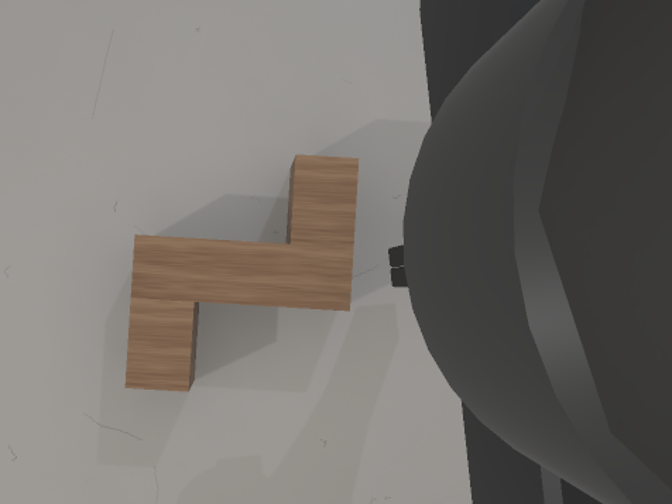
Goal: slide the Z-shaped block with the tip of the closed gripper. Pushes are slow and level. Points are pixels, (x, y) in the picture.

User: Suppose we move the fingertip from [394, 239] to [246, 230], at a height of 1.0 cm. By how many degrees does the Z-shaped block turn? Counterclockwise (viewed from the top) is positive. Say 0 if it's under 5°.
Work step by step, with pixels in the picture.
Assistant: In the picture, it goes mostly left.
The center of mass is at [242, 273].
The push's line passes above the center of mass.
Pushing left, above the center of mass, turns it counterclockwise.
Answer: 22
